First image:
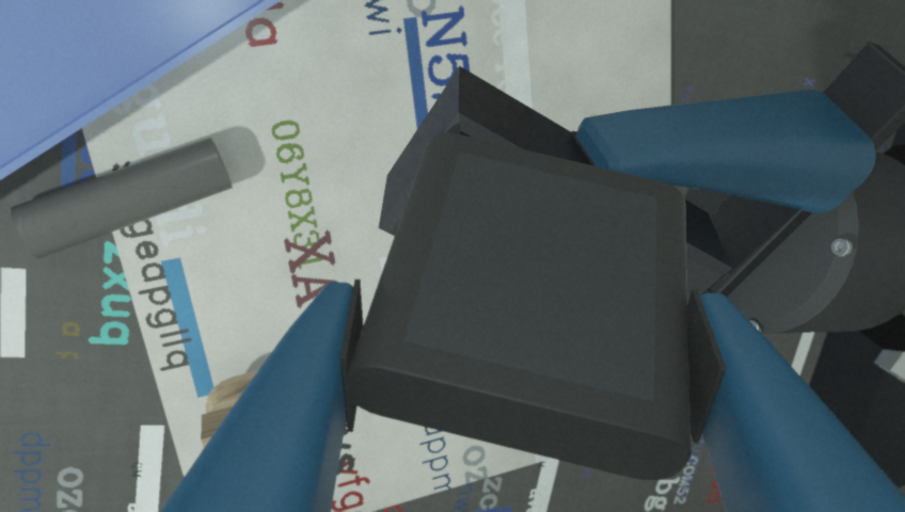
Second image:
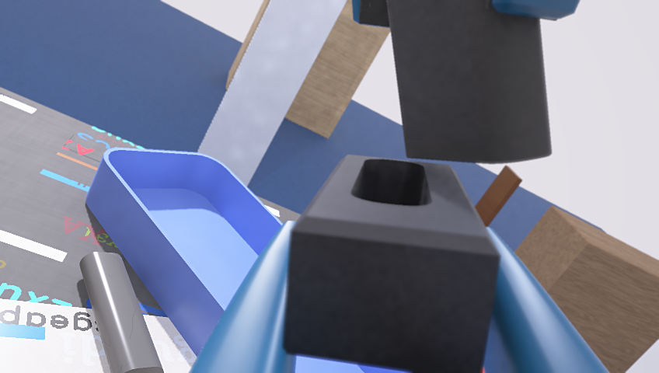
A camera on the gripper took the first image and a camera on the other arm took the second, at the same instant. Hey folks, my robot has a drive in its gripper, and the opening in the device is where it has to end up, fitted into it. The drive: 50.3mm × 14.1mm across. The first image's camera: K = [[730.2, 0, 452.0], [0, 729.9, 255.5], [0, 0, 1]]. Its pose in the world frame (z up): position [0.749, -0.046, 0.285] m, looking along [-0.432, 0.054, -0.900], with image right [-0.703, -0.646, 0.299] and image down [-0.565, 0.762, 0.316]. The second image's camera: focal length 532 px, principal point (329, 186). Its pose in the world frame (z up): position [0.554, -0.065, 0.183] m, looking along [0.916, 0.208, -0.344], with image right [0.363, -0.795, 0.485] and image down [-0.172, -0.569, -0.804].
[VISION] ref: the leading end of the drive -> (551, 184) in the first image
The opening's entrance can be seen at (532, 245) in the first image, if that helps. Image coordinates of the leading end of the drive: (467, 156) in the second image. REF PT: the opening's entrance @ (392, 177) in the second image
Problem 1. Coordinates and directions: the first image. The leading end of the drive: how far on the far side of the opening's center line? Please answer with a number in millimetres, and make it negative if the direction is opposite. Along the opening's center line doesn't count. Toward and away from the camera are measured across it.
-18.3
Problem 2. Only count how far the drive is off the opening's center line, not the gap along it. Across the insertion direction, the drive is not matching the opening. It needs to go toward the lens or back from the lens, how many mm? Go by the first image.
Back from the lens, 18.3 mm.
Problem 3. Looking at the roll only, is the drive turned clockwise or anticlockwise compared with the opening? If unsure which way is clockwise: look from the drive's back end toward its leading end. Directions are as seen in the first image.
Anticlockwise
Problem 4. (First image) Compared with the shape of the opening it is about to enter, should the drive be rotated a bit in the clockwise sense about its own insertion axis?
Yes
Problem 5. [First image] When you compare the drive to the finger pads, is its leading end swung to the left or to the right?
Right
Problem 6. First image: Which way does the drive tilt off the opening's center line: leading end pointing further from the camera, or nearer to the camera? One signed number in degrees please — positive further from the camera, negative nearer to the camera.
-8
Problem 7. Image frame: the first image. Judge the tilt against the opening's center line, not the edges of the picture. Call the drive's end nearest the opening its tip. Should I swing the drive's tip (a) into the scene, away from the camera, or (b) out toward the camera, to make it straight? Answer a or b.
a
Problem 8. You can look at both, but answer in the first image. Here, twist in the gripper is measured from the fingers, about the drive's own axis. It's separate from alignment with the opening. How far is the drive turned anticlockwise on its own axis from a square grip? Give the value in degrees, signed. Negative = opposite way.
-6
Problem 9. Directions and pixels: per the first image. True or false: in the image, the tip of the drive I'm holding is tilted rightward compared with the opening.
True
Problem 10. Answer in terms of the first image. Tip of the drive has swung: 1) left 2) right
2
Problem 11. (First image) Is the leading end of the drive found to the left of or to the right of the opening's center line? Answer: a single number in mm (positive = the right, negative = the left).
5.3
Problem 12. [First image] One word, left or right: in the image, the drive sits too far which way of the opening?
right
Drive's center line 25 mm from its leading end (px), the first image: (536, 283)
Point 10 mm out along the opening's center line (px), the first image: (536, 275)
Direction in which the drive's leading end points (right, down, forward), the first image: [0.19, -0.73, 0.66]
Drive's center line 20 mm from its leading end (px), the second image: (458, 71)
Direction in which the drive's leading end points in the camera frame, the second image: [0.14, 0.98, 0.12]
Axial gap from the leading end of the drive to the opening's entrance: 5.5 mm
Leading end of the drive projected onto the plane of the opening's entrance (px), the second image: (464, 178)
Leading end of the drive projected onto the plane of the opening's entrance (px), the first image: (549, 169)
